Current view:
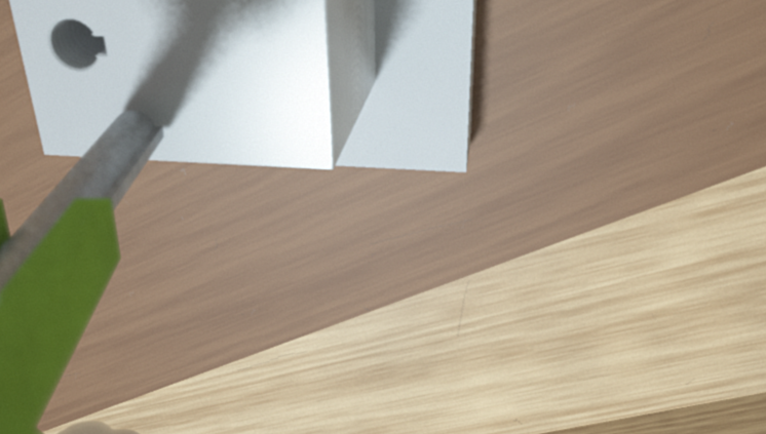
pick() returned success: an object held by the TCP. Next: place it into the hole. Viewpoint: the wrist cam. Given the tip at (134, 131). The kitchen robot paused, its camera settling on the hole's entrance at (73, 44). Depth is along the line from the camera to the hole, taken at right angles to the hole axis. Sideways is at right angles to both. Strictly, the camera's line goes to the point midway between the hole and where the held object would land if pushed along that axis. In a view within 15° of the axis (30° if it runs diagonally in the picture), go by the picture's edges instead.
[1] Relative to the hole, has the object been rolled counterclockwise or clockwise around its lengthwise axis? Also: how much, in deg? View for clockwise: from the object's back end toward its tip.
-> Clockwise, 1°
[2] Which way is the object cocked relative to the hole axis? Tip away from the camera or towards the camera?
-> Away
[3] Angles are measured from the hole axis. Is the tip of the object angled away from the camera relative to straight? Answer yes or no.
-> yes
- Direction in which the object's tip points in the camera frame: [0.00, -0.45, 0.89]
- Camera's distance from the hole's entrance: 18.5 cm
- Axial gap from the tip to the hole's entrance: 3.4 mm
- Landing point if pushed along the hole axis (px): (141, 125)
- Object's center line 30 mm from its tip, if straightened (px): (66, 195)
